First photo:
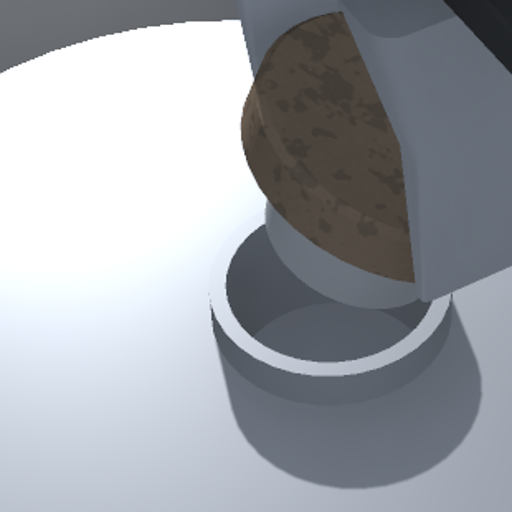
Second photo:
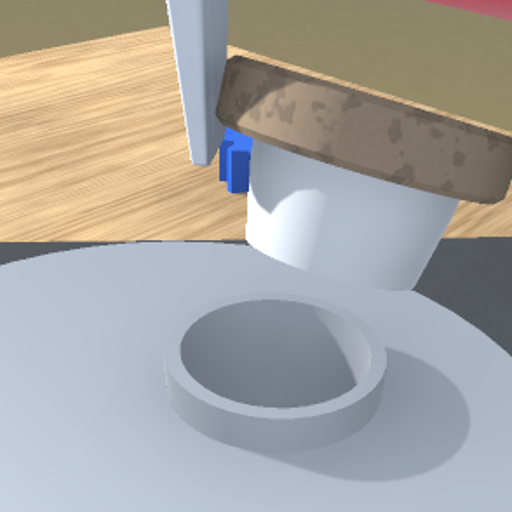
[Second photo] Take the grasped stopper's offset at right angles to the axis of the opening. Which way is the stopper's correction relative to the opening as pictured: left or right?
Left
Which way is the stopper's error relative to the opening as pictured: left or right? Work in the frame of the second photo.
Right
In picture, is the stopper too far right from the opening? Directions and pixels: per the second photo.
Yes
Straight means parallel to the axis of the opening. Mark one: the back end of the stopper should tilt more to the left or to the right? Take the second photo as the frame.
left
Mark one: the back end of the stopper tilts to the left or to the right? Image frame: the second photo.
right
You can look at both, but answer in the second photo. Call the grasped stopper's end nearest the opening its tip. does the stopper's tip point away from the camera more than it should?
no
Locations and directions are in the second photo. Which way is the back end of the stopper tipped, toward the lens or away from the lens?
Away from the lens
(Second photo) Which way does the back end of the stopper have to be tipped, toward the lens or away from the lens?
Toward the lens
